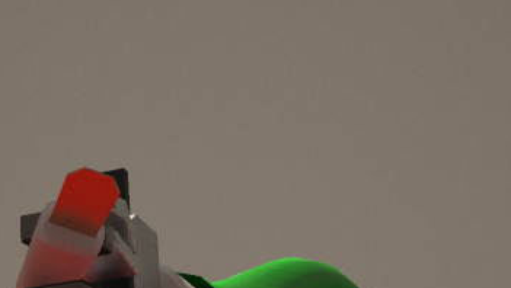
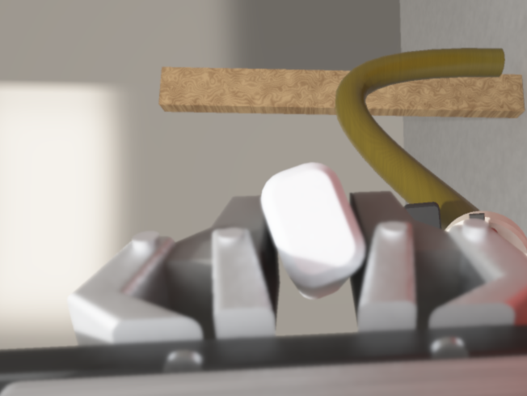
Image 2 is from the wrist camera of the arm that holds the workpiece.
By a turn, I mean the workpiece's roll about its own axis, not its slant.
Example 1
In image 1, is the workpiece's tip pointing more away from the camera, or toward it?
Toward
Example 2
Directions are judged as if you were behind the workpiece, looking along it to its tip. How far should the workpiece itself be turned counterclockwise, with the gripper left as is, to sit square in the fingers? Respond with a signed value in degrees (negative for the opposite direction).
-18
